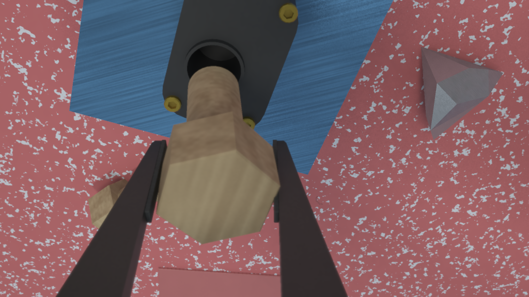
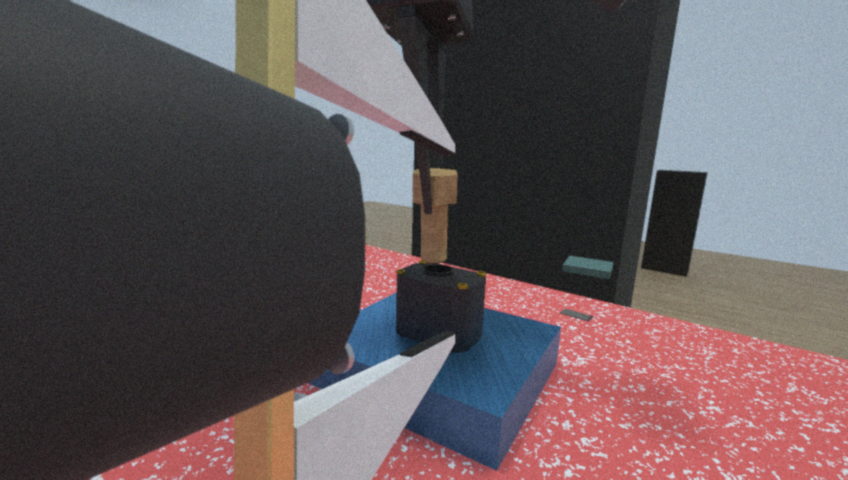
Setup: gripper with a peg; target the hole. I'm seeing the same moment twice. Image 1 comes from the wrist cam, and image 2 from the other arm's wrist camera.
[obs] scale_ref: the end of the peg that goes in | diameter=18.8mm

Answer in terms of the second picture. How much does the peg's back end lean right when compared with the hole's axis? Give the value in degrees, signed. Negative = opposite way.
-1.2

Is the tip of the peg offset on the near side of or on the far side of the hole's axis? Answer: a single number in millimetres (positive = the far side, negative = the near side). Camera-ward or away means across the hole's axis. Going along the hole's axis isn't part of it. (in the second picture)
+1

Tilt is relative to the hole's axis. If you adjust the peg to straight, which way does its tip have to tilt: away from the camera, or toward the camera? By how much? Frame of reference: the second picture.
Toward the camera, 5.7 degrees
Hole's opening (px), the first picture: (214, 70)
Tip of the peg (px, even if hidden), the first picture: (213, 86)
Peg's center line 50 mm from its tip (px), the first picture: (216, 167)
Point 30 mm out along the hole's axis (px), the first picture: (206, 110)
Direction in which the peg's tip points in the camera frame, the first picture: [-0.10, -0.58, 0.81]
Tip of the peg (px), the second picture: (433, 260)
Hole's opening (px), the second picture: (438, 268)
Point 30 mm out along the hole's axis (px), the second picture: (440, 228)
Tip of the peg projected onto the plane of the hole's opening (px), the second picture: (433, 267)
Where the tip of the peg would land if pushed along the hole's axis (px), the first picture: (214, 79)
